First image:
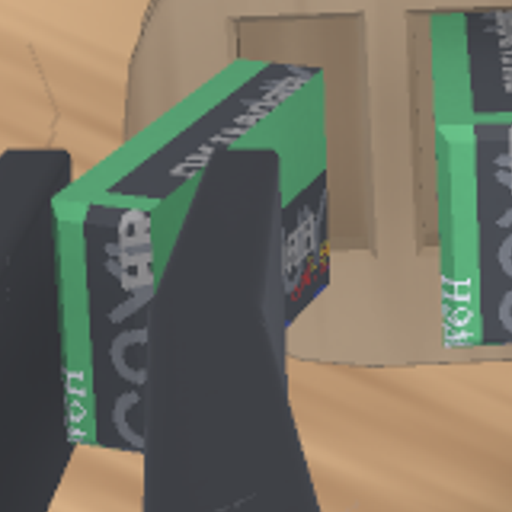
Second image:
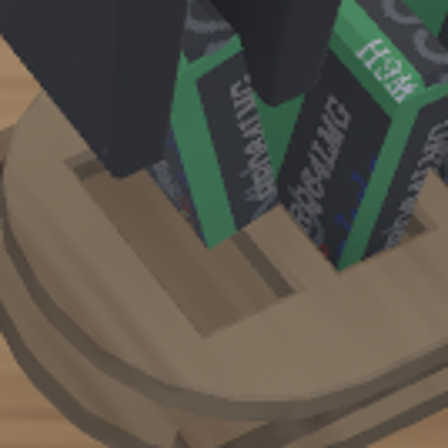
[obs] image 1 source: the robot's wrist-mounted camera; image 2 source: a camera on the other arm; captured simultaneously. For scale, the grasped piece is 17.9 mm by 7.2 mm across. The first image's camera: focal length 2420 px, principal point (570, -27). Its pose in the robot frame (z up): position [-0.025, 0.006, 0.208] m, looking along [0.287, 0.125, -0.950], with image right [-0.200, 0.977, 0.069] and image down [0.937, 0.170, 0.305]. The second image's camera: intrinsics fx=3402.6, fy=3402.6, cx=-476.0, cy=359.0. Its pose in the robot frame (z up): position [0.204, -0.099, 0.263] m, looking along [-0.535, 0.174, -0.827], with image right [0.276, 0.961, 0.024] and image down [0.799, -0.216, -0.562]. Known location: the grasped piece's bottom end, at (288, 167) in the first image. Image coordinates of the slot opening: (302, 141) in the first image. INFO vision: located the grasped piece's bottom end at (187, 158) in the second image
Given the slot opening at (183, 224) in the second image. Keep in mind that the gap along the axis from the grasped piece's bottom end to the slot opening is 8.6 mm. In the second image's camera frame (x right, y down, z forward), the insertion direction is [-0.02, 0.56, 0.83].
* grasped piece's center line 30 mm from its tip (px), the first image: (110, 326)
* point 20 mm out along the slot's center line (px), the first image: (292, 241)
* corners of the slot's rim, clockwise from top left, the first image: (234, 25), (356, 20), (368, 252), (250, 258)
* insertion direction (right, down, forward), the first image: [-0.07, -0.31, 0.95]
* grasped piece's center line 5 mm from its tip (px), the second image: (179, 131)
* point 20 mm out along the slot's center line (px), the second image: (227, 82)
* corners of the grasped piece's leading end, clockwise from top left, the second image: (111, 110), (161, 77), (264, 207), (213, 240)
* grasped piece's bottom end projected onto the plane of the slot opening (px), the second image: (169, 217)
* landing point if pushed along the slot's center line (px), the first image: (293, 127)
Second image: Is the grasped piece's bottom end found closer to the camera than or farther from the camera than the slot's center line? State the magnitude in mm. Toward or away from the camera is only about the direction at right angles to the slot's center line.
farther, 0.3 mm
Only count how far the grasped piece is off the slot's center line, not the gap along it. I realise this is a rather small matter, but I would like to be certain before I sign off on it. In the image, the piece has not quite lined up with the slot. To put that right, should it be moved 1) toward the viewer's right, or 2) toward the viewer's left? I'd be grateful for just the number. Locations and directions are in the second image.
1
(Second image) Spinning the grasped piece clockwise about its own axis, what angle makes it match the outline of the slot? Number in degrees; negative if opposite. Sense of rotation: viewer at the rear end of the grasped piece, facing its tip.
-1
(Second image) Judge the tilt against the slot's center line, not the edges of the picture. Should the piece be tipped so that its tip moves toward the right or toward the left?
Its tip should move toward the left.
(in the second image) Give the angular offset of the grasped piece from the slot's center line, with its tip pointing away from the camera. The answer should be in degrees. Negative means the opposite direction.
+15
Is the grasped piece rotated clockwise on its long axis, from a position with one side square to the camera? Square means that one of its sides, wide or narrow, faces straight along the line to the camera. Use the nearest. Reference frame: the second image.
no
